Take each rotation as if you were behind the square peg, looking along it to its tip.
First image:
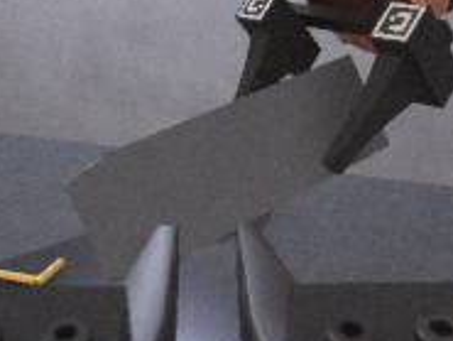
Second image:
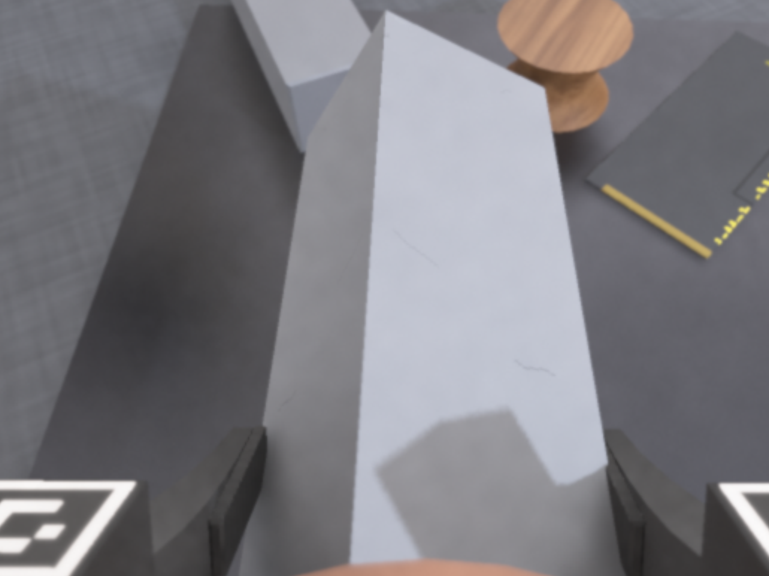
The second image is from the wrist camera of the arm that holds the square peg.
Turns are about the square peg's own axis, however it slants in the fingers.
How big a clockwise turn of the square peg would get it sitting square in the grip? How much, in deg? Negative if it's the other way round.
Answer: -30.1
